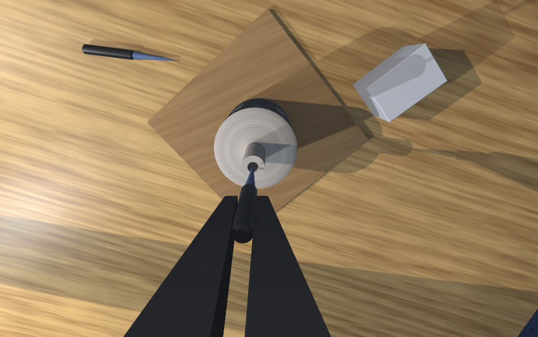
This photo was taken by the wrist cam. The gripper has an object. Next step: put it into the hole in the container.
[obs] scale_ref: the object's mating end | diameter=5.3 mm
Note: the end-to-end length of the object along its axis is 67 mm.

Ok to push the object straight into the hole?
Yes. It's lined up and straight, so push it straight in.
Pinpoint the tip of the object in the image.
[252, 168]
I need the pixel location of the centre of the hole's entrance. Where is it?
[252, 167]
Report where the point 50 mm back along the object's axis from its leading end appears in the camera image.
[245, 211]
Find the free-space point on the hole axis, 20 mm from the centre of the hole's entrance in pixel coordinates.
[250, 180]
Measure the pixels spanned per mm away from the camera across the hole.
1.8
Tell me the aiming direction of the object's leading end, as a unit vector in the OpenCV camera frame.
[0.00, -0.31, 0.95]
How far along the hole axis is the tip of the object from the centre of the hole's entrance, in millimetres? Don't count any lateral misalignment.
2.5 mm
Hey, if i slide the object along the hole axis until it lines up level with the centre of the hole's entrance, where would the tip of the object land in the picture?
[252, 167]
